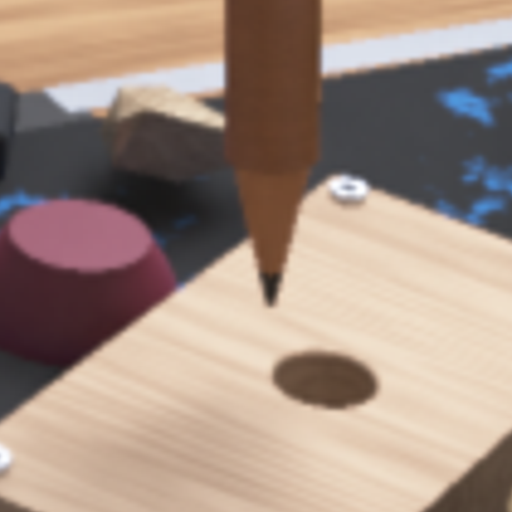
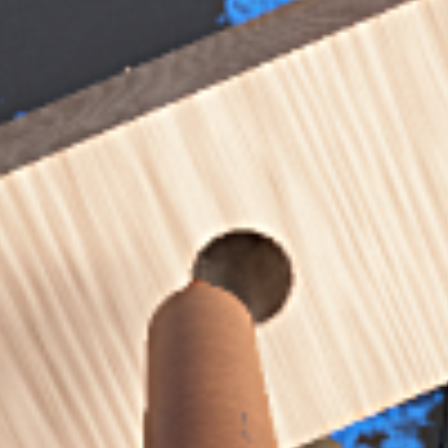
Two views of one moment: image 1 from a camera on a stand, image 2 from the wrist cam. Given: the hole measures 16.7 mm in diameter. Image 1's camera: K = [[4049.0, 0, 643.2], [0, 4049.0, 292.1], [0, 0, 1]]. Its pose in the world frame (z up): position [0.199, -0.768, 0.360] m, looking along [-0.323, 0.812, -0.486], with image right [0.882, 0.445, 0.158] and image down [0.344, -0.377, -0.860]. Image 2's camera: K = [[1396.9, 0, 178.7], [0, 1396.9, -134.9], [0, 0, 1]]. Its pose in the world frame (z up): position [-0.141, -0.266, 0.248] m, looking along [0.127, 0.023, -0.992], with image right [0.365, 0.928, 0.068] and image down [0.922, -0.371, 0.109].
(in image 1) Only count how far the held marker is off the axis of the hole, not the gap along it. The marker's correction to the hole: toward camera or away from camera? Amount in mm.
Away from camera, 1.3 mm.
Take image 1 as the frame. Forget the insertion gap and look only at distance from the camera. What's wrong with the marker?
Too close to the camera.
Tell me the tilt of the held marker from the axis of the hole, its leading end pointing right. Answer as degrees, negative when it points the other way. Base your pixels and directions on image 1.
+6
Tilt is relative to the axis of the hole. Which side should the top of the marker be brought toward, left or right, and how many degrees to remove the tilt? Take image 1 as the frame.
Right, 6°
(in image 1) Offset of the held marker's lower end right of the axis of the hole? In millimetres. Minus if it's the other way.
-9.9
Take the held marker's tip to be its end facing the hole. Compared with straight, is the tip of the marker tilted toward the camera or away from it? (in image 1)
The tip is tilted 2° toward the camera.
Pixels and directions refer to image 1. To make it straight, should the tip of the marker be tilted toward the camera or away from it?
The tip should be tilted 2° away from the camera.
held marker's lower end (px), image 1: (270, 305)
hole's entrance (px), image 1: (325, 378)
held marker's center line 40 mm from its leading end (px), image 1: (272, 70)
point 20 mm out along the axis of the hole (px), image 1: (340, 269)
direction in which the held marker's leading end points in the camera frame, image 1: [-0.05, 0.89, 0.46]
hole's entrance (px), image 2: (241, 281)
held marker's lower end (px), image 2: (196, 280)
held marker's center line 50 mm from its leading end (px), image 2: (206, 410)
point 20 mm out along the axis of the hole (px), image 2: (256, 335)
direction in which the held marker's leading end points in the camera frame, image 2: [-0.01, -0.01, 1.00]
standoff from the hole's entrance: 12.7 mm
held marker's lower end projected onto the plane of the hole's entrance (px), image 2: (190, 249)
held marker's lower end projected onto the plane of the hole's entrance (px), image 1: (261, 374)
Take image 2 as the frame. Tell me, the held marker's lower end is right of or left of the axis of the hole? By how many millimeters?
left, 6.8 mm
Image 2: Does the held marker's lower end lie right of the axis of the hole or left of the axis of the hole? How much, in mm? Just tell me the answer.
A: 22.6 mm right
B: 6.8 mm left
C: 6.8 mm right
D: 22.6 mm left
B
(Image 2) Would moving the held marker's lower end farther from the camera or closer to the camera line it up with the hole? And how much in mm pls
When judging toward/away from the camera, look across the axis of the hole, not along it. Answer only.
farther, 7.4 mm
